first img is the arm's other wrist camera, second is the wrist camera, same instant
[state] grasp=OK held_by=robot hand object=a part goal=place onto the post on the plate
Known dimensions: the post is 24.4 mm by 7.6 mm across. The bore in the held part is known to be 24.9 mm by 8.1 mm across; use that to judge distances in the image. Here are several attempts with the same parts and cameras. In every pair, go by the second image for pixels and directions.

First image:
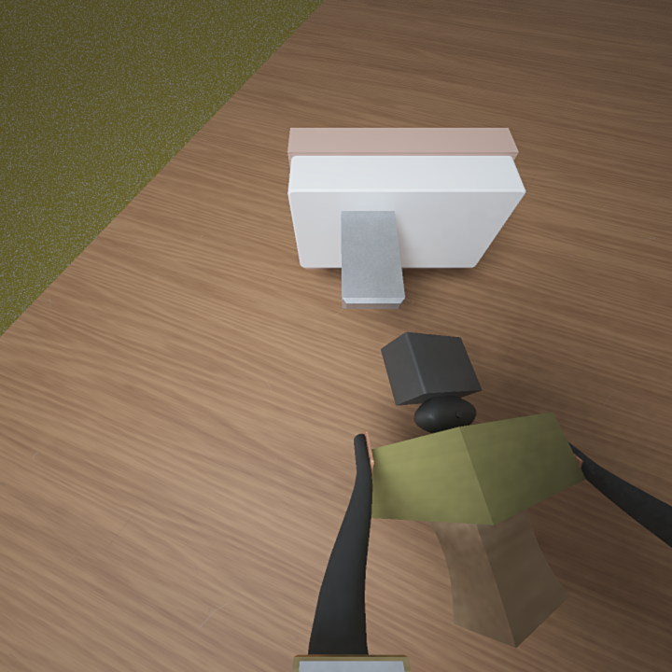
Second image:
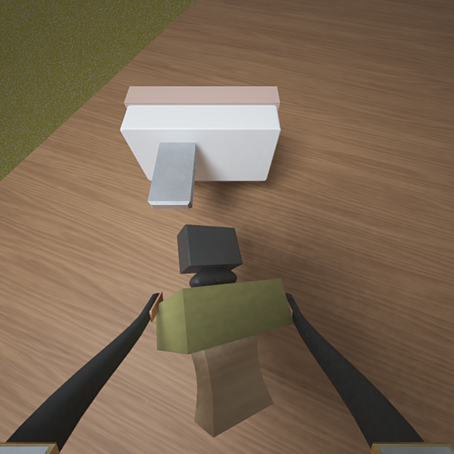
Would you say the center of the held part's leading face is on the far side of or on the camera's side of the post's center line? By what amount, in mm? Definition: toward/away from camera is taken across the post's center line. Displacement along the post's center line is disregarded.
5.9 mm to the far side

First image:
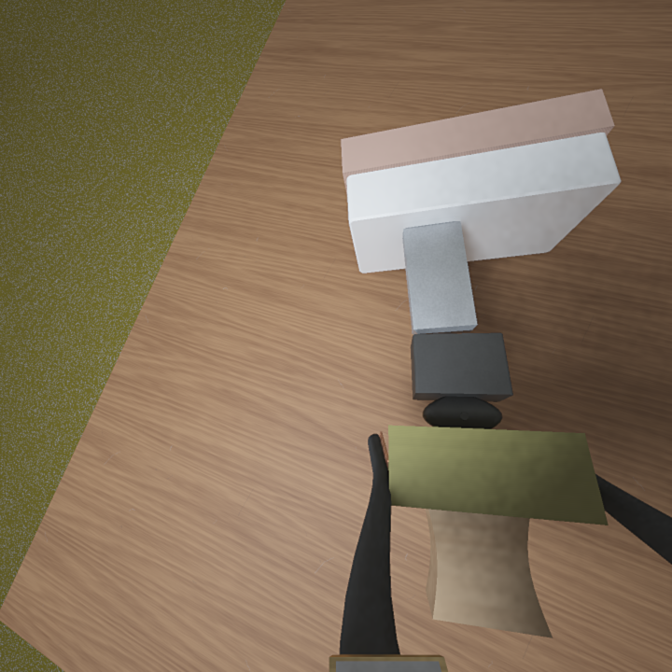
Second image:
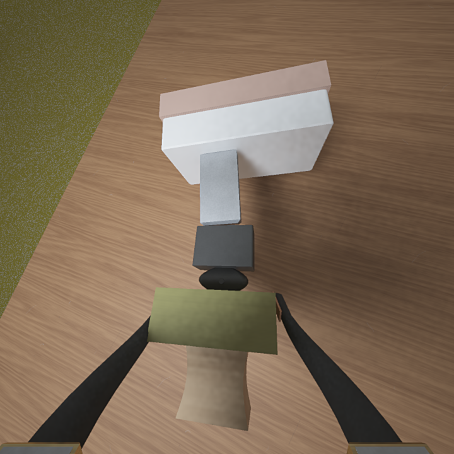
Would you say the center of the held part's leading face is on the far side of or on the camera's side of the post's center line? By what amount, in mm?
0.4 mm to the camera's side

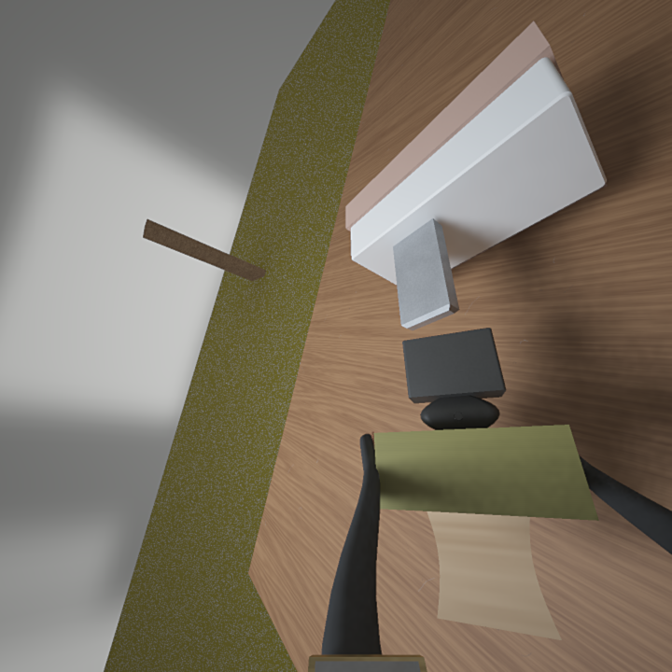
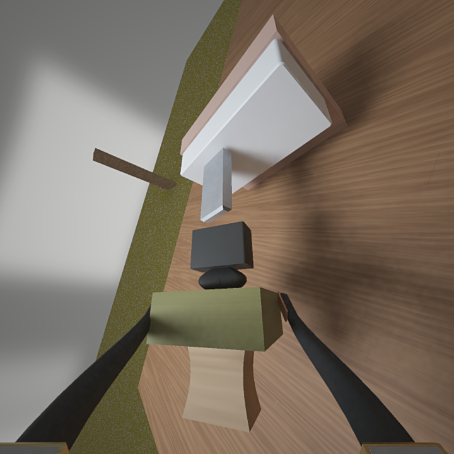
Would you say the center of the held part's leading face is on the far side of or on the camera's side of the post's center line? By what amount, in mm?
2.8 mm to the camera's side

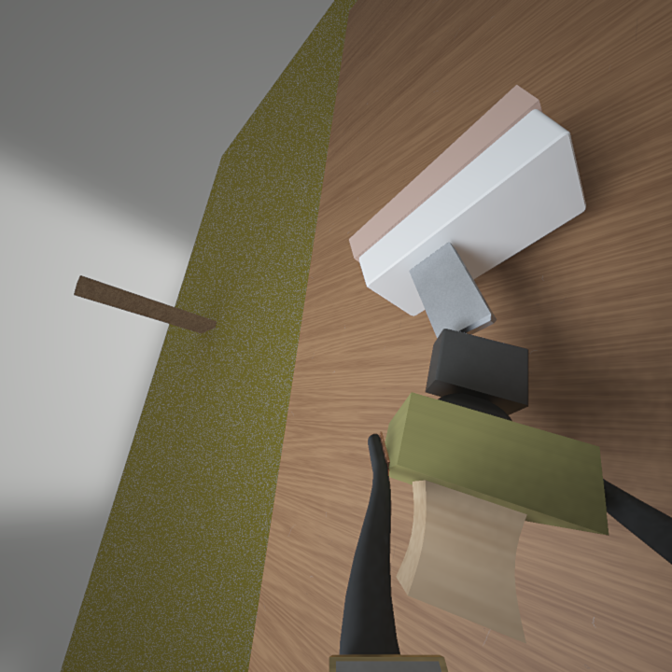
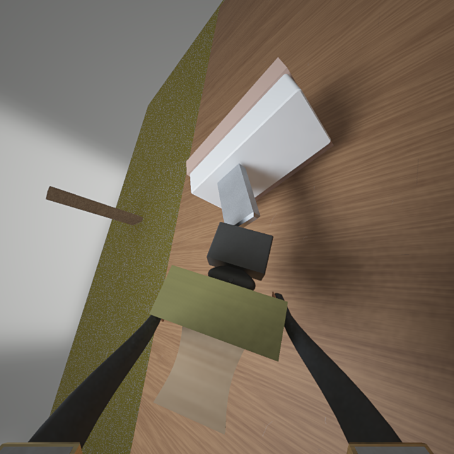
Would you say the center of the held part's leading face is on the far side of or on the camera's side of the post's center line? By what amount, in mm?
2.4 mm to the camera's side
